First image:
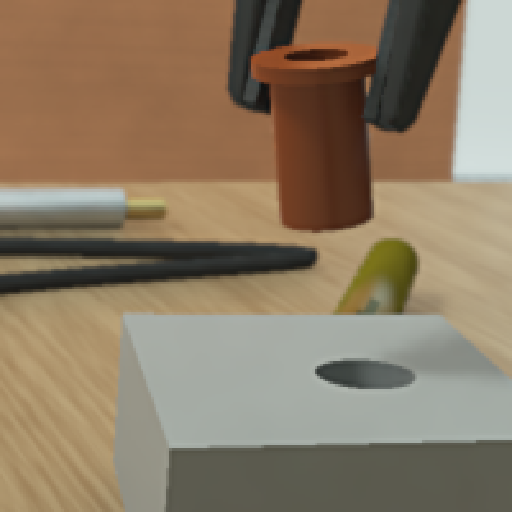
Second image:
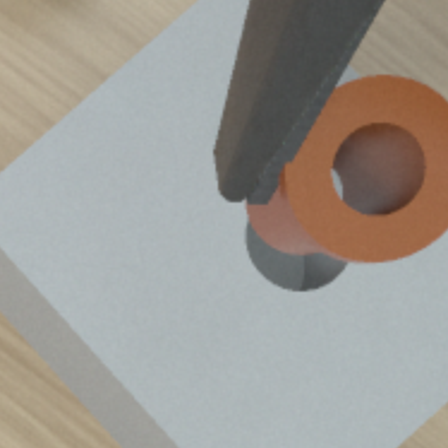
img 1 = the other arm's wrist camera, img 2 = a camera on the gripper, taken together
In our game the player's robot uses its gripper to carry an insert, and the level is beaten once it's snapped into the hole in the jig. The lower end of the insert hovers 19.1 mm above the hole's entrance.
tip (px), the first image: (327, 217)
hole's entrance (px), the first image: (365, 374)
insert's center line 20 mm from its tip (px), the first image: (316, 62)
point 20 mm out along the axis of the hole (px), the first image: (378, 218)
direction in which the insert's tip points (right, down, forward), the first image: [0.04, 0.97, 0.23]
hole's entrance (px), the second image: (299, 237)
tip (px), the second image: (303, 196)
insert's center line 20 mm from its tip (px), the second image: (374, 170)
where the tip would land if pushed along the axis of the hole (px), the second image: (241, 242)
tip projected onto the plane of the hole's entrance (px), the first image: (315, 365)
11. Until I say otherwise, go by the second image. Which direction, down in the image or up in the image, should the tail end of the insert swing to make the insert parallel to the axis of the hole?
up
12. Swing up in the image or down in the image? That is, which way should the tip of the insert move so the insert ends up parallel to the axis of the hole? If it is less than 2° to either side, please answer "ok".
down
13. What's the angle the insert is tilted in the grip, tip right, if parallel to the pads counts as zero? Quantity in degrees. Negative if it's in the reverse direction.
4
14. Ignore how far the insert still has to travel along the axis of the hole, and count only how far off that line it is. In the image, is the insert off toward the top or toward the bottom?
Bottom
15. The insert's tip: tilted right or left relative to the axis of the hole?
right
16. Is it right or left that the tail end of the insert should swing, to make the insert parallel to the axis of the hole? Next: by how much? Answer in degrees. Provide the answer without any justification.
right, 4°
